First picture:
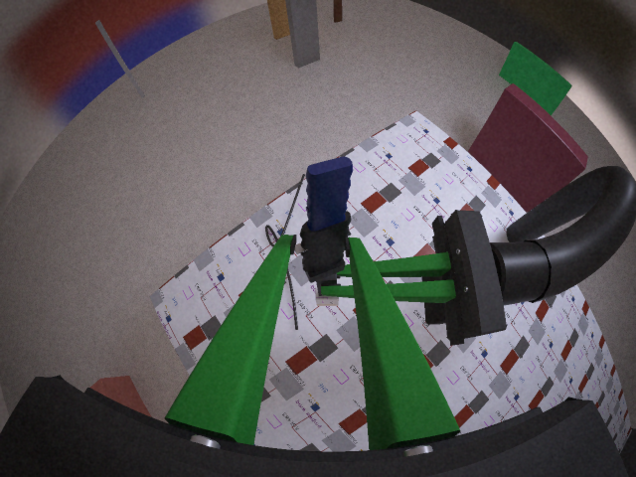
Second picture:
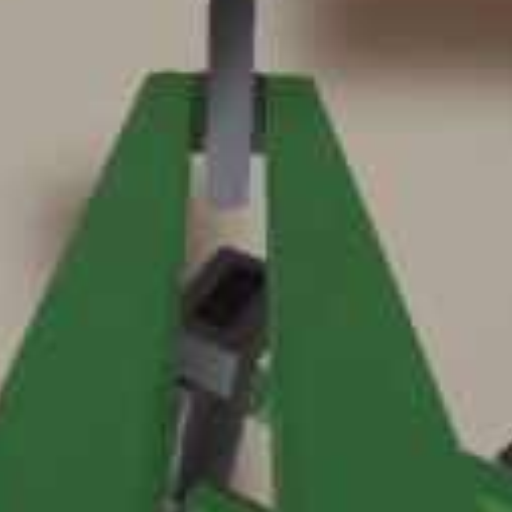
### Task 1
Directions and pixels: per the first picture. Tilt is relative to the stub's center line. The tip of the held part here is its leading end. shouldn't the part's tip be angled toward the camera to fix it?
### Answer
no
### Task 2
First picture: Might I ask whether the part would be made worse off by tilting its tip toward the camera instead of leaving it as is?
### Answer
Yes
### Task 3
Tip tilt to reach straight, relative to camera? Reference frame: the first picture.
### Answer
7° away from the camera.
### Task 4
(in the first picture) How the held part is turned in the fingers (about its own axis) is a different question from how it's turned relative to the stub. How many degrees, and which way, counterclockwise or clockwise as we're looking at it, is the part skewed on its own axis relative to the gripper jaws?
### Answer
26 degrees counterclockwise
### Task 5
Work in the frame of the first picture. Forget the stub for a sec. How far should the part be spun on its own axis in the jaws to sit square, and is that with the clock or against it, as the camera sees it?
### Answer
26 degrees with the clock
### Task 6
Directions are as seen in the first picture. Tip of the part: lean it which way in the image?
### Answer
Right
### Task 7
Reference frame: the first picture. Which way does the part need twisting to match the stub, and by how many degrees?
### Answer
Clockwise, 24°
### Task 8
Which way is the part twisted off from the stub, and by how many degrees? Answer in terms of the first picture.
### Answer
Counterclockwise, 24°
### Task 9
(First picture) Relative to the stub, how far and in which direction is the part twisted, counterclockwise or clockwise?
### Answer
It's twisted 24° counterclockwise.
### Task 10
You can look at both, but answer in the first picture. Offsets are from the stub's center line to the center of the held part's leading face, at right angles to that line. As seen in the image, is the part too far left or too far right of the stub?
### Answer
Too far left
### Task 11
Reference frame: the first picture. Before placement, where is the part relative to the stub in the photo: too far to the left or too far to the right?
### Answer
It's too far to the left.
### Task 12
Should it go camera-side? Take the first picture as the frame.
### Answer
No.
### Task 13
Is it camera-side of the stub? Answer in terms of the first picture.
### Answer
Yes.
